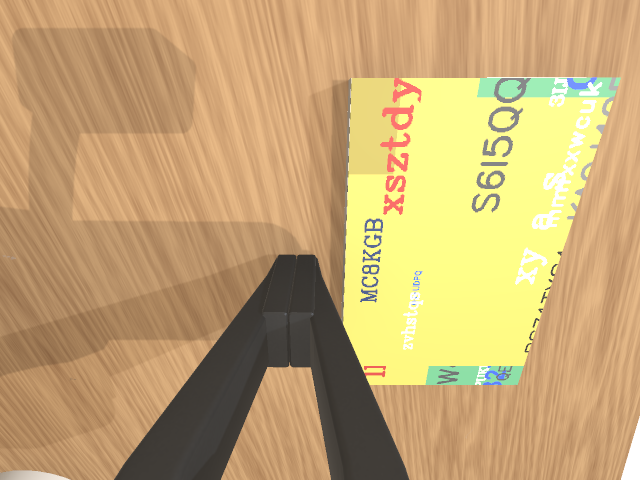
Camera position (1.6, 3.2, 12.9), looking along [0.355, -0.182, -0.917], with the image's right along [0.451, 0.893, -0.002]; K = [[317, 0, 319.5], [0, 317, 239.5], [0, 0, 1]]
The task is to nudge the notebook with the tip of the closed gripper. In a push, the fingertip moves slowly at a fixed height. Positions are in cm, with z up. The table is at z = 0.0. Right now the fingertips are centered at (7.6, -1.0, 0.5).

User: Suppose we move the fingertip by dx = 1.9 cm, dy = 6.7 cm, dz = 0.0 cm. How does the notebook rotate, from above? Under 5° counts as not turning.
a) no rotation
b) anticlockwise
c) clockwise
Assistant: a
